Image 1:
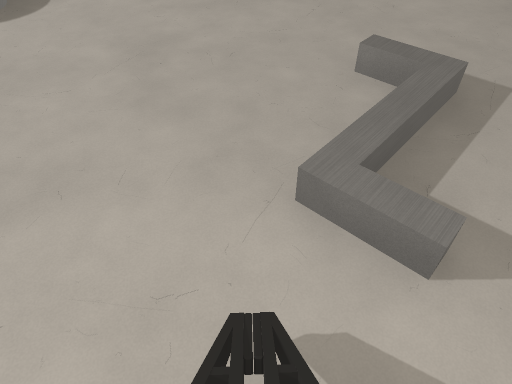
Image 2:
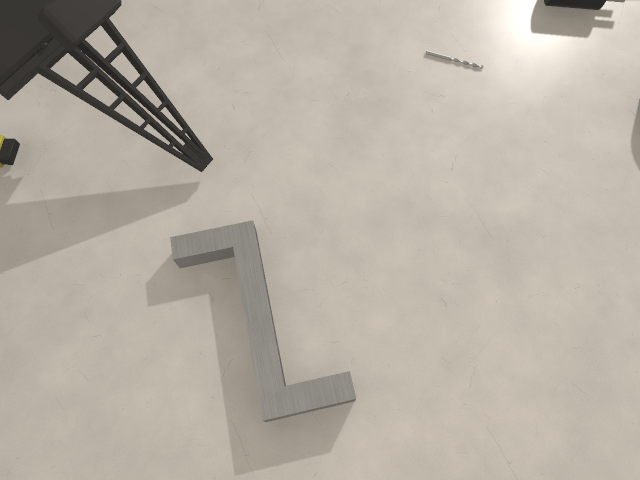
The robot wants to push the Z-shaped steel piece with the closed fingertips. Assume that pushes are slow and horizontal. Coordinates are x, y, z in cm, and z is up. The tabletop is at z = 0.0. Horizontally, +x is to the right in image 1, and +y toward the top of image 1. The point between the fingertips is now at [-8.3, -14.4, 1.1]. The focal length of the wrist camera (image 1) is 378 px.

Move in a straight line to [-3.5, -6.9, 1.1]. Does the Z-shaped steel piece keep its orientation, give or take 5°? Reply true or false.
true

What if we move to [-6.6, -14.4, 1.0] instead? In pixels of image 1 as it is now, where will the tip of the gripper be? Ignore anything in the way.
[307, 321]

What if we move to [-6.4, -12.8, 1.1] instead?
[311, 272]
